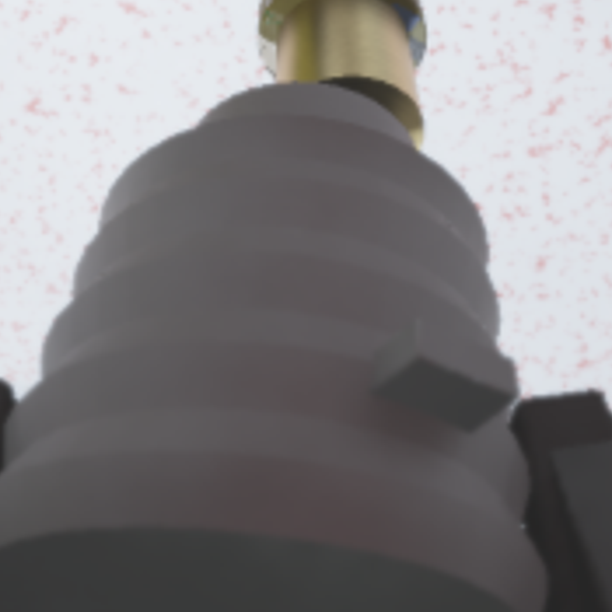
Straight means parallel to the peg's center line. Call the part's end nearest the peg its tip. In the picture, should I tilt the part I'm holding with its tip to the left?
Yes

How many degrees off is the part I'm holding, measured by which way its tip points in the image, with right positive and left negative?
3.3°

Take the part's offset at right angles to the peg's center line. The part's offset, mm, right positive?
-5.7 mm

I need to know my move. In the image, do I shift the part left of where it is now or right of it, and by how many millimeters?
Right of it, 5.7 mm

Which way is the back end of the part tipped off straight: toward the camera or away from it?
The back end is tipped toward the camera.
